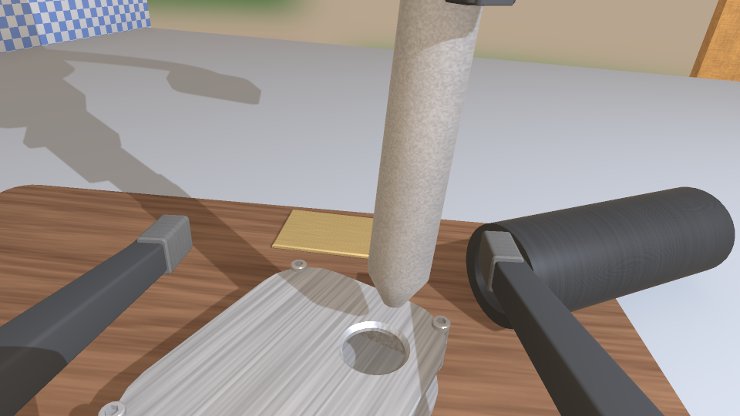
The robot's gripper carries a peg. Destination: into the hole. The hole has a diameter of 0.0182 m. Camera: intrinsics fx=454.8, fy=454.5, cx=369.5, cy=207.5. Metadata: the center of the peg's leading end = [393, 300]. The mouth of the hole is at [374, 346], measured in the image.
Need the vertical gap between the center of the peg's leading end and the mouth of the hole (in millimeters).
12 mm
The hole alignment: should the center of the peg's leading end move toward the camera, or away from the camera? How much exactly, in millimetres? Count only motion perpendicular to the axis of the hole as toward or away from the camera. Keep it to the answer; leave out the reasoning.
Toward, 7 mm
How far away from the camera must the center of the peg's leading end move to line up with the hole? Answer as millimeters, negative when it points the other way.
-7
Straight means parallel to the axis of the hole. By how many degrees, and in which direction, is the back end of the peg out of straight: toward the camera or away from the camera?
2°, away from the camera
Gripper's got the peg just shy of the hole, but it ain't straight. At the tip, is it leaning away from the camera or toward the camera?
Toward
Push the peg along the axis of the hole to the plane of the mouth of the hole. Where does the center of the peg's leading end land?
[390, 331]
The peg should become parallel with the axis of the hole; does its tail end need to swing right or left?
Left
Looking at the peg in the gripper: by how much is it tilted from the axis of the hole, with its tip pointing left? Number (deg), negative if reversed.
2
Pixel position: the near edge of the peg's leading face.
[392, 307]
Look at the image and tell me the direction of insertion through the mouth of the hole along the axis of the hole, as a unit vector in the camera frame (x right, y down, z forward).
[-0.06, 0.88, 0.47]
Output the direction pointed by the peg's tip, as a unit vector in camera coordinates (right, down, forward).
[-0.10, 0.89, 0.45]
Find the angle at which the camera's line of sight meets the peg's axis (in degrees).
52°
